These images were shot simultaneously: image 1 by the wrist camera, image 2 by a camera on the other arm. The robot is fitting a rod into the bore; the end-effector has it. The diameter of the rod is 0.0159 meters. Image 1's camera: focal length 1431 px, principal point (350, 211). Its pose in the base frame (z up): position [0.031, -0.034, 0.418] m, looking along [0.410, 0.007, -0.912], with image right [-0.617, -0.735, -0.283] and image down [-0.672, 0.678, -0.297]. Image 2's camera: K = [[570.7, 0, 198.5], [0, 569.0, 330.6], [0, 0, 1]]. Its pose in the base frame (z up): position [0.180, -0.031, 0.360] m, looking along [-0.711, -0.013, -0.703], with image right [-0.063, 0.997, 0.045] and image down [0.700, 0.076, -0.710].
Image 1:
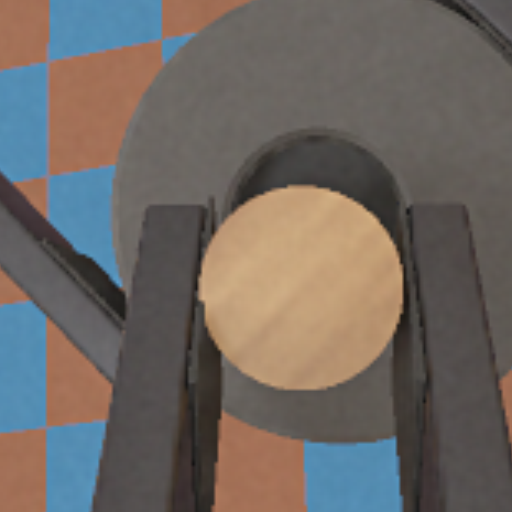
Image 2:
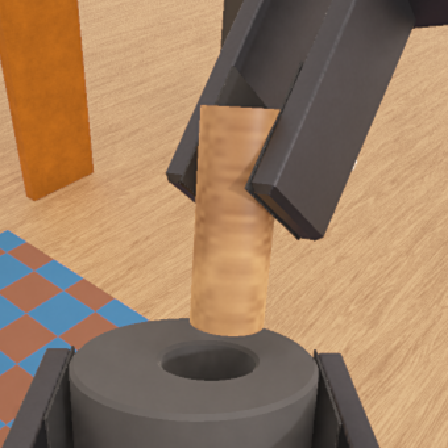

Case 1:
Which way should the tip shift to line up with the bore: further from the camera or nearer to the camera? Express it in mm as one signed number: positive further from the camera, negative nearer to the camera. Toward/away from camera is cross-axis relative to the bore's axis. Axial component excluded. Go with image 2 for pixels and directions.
-4

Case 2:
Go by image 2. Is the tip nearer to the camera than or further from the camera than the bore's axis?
Further

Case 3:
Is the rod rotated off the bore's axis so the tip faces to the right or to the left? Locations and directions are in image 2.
Left

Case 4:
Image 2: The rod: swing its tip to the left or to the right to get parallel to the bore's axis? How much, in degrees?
Right, 2°

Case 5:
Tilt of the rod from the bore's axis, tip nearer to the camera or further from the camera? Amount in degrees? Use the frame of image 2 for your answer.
Further, 1°

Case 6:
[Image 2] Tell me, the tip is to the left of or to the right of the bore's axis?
Right

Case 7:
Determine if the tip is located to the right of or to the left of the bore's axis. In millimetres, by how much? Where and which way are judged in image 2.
Right, 4 mm
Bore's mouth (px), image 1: (318, 224)
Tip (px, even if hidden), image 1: (318, 273)
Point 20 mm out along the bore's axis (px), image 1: (320, 220)
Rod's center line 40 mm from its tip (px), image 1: (303, 287)
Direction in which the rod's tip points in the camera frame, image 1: [0.01, 0.02, 1.00]
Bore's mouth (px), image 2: (208, 358)
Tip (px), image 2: (226, 322)
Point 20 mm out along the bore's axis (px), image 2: (210, 266)
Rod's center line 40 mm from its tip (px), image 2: (241, 124)
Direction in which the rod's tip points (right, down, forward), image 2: [-0.05, 0.93, 0.37]
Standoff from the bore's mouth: 7 mm
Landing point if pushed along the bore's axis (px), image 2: (225, 352)
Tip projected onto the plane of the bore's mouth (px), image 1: (318, 272)

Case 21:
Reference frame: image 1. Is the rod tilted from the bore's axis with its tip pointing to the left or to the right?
Right

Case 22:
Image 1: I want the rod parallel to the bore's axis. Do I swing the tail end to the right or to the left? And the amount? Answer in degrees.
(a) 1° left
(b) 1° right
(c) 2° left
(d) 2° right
d

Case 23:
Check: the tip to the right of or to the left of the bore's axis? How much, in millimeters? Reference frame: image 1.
0 mm
